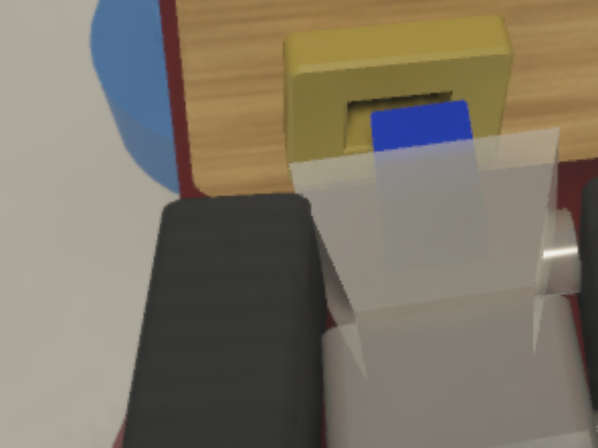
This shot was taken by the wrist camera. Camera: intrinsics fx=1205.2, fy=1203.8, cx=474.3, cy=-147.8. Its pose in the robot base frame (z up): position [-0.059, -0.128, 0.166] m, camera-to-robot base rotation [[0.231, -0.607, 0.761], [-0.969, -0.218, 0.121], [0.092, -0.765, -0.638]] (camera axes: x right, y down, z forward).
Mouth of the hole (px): [399, 121]
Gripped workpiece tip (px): [419, 123]
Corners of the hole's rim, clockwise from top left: [348, 104], [453, 93], [447, 138], [346, 149]
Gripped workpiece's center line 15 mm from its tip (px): [445, 313]
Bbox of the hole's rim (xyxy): [346, 93, 453, 149]
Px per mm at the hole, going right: 12.9
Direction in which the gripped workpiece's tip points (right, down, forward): [-0.14, -0.67, 0.73]
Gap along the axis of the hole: 3.0 mm
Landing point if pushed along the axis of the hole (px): [413, 92]

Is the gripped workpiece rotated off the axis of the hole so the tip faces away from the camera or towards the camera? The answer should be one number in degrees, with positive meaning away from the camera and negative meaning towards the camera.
-1

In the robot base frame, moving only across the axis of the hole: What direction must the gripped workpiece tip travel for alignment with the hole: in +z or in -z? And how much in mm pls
3.5 mm -z

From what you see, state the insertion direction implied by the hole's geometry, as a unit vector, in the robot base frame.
[0.91, 0.42, 0.00]

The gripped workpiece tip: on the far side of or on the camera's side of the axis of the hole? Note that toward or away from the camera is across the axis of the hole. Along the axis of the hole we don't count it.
Camera's side

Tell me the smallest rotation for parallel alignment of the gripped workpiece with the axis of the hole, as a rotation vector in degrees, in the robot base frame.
[-1, 1, 3]

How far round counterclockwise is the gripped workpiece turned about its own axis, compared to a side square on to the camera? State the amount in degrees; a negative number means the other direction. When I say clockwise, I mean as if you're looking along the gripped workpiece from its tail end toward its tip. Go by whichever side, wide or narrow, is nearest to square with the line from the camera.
-1

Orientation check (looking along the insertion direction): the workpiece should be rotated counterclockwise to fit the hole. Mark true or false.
False

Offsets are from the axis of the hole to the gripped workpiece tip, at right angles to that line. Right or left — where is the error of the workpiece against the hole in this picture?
Right

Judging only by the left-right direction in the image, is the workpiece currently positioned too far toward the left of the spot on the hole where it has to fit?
No

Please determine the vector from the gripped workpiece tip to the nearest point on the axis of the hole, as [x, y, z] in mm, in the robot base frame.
[-0.4, 0.8, -3.5]

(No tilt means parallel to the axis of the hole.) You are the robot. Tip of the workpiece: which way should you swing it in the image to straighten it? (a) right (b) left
b
